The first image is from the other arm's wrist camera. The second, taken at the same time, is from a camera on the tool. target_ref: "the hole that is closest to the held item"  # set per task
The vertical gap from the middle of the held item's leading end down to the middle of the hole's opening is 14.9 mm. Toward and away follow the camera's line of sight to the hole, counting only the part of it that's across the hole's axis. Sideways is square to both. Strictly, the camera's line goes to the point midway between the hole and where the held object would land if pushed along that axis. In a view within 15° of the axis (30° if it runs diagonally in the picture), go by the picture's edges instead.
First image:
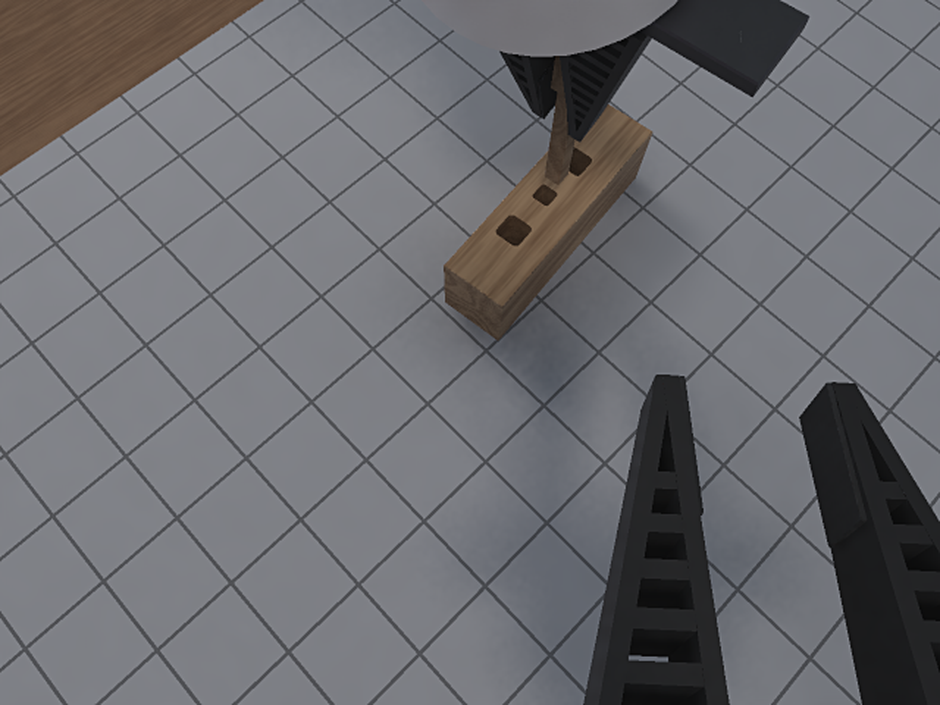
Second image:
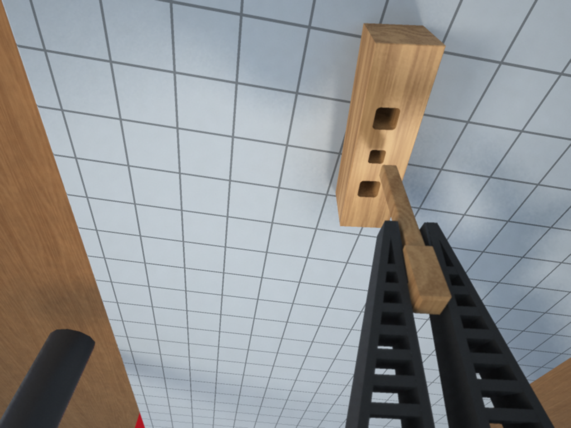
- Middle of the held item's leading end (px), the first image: [556, 175]
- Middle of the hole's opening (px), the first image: [545, 195]
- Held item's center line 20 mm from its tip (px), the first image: [561, 145]
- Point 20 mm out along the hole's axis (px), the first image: [550, 166]
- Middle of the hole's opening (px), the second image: [376, 156]
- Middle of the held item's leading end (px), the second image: [387, 170]
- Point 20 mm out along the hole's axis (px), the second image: [384, 179]
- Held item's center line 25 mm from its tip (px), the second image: [398, 204]
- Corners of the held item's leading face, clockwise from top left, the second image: [381, 164], [397, 164], [393, 176], [378, 176]
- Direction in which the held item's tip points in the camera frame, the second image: [0.03, -0.68, 0.73]
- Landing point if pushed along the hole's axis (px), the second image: [382, 154]
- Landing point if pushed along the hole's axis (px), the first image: [551, 195]
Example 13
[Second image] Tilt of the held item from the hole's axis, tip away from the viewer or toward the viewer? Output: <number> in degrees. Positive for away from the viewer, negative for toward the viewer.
-2
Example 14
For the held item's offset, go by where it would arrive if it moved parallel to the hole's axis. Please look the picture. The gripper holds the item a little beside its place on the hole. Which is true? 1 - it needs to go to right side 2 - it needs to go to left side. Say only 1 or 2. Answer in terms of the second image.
2
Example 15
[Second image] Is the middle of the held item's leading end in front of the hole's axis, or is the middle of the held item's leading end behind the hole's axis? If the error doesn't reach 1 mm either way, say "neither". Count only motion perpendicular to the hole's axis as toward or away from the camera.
neither
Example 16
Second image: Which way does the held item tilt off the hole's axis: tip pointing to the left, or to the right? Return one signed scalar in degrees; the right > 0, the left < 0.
1
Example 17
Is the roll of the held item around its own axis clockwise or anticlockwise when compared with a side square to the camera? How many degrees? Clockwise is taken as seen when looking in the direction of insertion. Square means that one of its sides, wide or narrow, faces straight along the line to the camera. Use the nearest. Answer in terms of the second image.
27° clockwise
